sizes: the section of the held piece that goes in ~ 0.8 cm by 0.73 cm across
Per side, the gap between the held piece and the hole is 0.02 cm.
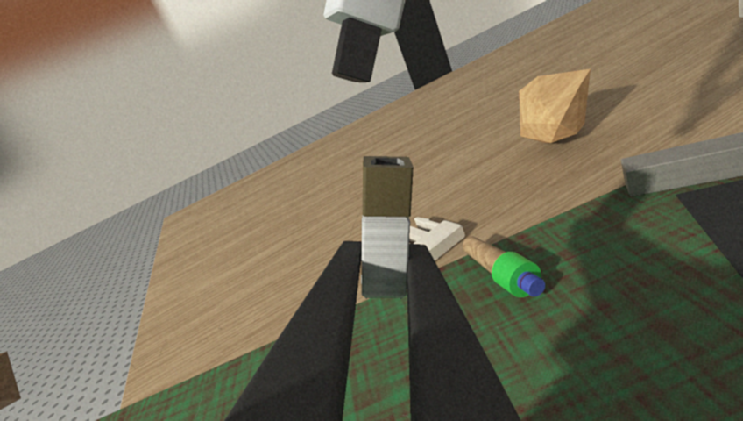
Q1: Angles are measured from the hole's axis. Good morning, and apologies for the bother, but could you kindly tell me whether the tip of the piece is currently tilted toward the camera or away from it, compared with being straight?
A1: Toward
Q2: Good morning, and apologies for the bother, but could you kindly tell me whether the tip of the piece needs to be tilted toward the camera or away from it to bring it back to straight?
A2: Away
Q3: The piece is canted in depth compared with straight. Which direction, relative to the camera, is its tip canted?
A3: Toward the camera
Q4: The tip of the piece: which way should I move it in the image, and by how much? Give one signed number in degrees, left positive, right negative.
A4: -11.4°
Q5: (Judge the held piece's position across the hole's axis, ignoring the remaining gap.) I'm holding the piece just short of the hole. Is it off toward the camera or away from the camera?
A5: It's off toward the camera.
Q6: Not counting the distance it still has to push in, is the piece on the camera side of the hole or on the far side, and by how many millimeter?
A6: On the camera side, 6 mm.
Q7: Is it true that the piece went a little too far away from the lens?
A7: No
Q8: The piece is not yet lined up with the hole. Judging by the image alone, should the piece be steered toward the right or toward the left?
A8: Toward the right
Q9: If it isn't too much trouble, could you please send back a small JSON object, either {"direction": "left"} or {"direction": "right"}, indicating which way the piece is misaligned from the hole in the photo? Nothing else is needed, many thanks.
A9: {"direction": "left"}
